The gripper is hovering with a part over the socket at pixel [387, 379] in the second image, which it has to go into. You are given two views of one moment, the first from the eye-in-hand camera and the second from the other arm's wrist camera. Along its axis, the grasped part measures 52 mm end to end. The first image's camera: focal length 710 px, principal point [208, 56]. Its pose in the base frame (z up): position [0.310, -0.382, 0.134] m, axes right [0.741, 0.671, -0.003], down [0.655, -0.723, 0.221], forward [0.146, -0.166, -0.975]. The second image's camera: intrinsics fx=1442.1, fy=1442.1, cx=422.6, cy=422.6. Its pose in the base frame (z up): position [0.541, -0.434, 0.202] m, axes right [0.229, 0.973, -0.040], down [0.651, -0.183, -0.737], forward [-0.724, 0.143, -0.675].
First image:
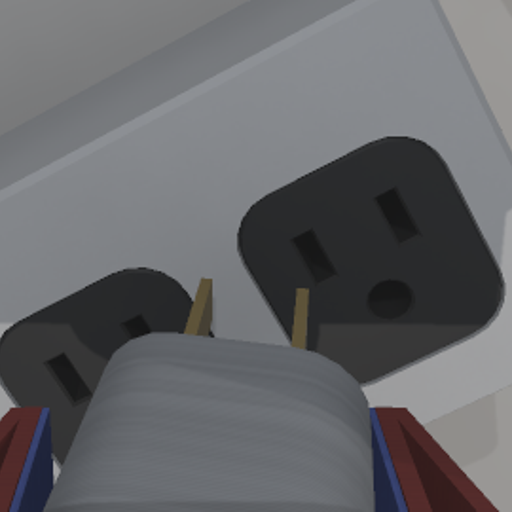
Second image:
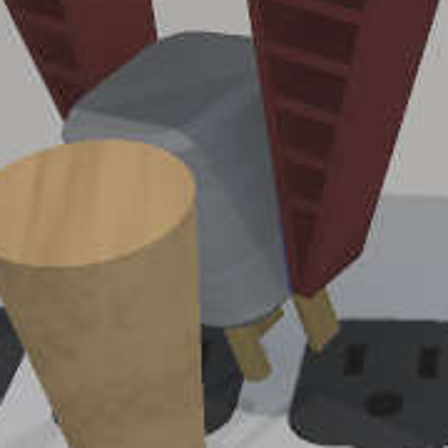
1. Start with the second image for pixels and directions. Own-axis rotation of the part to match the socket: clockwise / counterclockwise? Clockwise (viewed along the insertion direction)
Counterclockwise
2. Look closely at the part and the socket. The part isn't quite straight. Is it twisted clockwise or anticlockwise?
clockwise
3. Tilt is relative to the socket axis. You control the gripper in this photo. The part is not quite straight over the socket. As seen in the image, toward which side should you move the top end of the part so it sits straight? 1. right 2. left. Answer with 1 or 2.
1
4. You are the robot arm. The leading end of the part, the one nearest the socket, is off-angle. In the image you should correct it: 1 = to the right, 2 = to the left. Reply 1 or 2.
2
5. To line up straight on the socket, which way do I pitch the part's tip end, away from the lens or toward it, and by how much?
Away from the lens, 2°
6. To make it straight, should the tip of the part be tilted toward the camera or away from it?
The tip should be tilted 2° away from the camera.
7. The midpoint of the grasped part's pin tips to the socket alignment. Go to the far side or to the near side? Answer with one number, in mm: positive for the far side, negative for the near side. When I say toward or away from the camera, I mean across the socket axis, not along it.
-5.2
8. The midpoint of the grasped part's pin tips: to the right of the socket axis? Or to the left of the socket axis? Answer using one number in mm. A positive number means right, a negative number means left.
-17.4
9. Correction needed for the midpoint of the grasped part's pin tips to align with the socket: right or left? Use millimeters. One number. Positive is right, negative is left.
+17.4
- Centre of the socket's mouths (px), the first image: [372, 268]
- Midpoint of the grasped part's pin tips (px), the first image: [253, 333]
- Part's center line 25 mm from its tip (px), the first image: [225, 498]
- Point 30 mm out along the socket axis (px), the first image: [440, 425]
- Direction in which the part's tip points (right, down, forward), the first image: [0.18, -0.31, 0.93]
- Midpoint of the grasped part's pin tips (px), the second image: [280, 352]
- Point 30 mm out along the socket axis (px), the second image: [376, 231]
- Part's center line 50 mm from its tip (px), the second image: [175, 91]
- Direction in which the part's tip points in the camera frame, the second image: [0.24, 0.73, 0.64]
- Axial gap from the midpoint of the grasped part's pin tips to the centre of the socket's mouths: 4.0 mm
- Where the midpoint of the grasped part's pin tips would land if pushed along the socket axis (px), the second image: [282, 370]
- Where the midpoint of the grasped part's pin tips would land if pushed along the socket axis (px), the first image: [252, 316]
